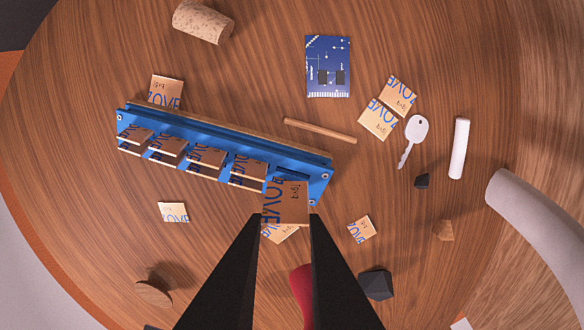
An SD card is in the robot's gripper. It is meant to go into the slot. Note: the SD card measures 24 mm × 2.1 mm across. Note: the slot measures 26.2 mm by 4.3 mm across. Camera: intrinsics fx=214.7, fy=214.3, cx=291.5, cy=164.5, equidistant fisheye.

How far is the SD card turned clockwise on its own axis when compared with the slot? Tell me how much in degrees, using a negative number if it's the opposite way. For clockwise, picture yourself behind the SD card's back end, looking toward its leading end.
-18.5

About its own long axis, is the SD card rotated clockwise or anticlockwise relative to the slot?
anticlockwise

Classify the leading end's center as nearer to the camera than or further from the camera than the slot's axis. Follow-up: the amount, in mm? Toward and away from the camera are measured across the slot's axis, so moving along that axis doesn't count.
nearer, 14.1 mm

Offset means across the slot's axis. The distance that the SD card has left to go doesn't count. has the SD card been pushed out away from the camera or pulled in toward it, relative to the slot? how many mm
pulled in toward the camera, 14.1 mm

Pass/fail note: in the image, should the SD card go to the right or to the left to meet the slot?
To the right

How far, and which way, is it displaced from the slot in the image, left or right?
3.3 mm left

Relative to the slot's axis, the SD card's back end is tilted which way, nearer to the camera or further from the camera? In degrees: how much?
further, 3.7°
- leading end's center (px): (287, 182)
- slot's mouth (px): (293, 172)
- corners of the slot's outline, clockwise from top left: (277, 165), (310, 175), (308, 179), (275, 170)
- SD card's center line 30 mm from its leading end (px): (285, 221)
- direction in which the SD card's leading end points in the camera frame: [0.03, -0.59, 0.81]
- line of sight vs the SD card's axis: 41.0°
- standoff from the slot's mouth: 30.0 mm
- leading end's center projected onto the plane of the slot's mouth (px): (288, 156)
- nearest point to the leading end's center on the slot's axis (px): (293, 199)
